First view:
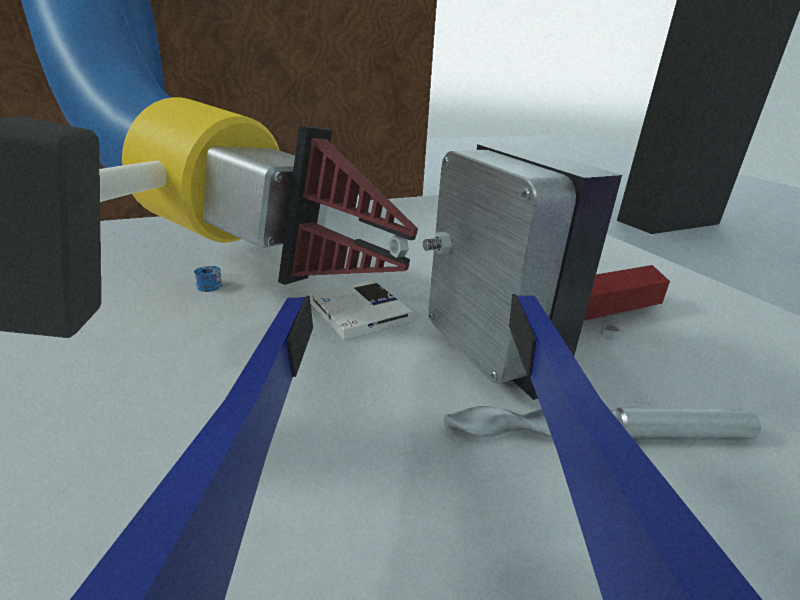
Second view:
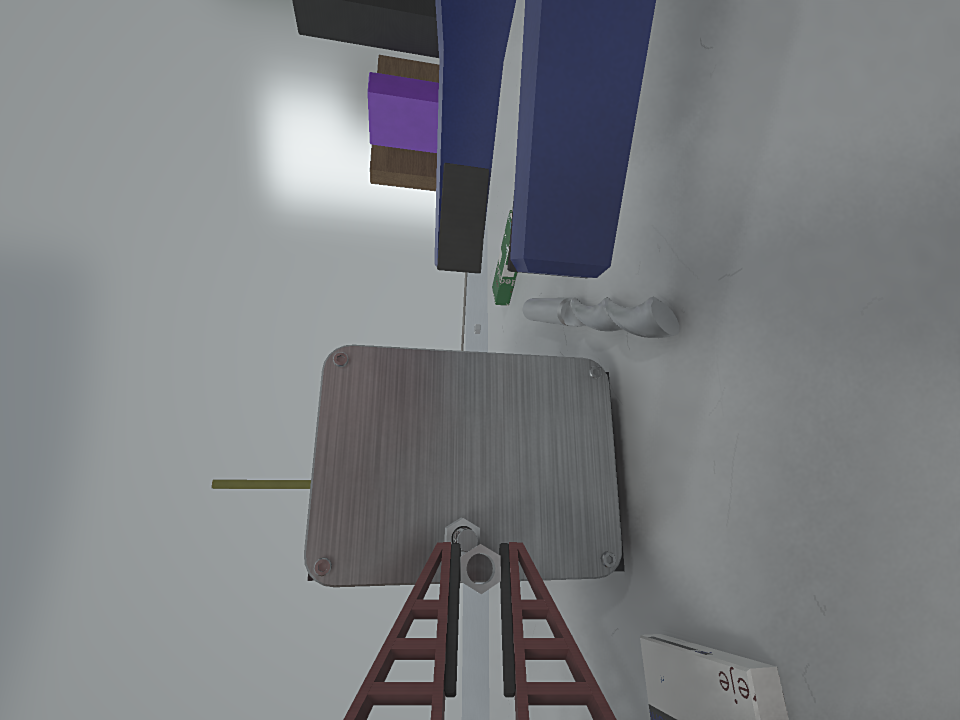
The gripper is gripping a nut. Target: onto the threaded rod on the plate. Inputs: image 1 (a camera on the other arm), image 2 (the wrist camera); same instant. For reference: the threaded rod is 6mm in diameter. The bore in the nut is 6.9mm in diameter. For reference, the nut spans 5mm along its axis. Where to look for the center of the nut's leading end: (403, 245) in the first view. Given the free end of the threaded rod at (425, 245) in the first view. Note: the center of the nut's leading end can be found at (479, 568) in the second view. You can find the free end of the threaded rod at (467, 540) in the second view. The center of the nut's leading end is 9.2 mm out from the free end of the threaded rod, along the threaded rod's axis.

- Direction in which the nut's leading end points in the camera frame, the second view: [-0.09, 0.40, 0.91]
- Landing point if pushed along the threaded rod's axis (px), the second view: (472, 563)
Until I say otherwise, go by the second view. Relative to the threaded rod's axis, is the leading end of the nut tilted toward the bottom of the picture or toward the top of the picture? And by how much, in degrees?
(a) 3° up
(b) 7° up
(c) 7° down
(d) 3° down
c
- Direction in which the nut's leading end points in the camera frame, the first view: [0.83, -0.13, 0.55]
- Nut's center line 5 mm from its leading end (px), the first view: (394, 246)
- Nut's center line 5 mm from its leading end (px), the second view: (480, 568)
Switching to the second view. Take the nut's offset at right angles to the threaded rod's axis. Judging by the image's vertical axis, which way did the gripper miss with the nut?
Down
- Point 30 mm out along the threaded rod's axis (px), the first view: (368, 252)
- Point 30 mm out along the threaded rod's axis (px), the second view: (490, 552)
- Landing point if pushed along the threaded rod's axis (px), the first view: (419, 243)
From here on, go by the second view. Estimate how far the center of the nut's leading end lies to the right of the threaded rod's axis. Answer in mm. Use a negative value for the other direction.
1.4
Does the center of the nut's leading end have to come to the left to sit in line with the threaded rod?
Yes
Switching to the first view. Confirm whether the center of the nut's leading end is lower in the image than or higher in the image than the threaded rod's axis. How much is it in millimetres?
1.0 mm higher
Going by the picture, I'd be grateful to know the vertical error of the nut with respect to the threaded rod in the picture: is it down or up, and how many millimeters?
Up, 1.0 mm
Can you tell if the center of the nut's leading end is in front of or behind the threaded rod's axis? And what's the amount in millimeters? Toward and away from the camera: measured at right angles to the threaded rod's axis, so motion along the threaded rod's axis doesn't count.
5.9 mm behind
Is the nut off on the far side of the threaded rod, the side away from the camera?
Yes
